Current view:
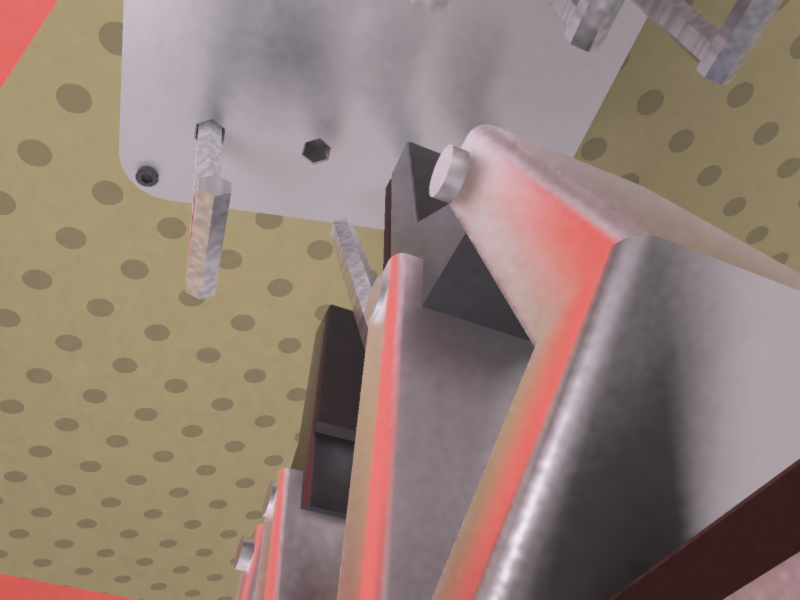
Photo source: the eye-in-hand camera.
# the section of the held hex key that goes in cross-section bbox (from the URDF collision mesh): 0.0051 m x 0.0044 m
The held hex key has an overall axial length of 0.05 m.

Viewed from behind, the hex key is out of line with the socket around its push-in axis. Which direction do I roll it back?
Counterclockwise
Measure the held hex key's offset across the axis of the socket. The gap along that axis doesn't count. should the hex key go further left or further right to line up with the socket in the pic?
further left
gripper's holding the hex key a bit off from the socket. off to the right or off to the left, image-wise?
to the right
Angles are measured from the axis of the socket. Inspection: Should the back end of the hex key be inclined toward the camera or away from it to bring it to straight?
The back end should be inclined 14° away from the camera.
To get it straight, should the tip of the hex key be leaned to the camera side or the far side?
Lean it 14° to the camera side.
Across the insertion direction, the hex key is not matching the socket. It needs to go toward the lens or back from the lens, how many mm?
Toward the lens, 7.1 mm.
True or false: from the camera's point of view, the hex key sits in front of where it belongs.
False
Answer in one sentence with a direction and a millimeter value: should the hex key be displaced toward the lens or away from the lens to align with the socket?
It should be displaced 7.1 mm toward the lens.
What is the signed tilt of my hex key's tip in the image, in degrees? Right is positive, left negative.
-4°
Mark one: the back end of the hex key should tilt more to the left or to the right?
left
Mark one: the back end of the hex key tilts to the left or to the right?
right
